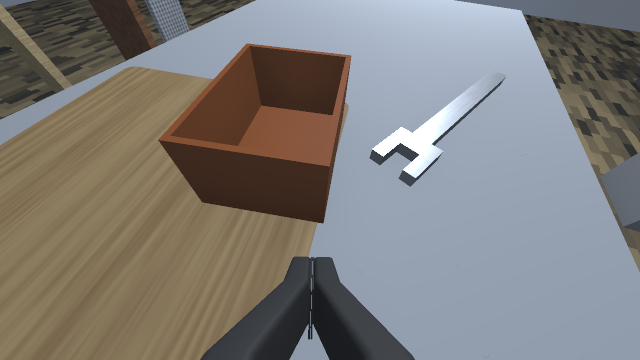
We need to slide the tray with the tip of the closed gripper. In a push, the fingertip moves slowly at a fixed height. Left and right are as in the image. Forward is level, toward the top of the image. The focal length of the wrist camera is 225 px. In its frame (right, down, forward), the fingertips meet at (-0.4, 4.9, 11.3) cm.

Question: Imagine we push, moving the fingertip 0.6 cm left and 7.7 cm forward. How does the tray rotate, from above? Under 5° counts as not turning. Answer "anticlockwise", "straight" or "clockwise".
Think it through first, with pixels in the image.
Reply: The push goes from (311, 277) to (306, 163).
In the image, it goes mostly up.
The center of mass is at (282, 130). Projected to the push's height, it's at (282, 137).
The push's line passes right of the center of mass.
Pushing up, right of the center of mass, turns it counterclockwise.
Answer: anticlockwise
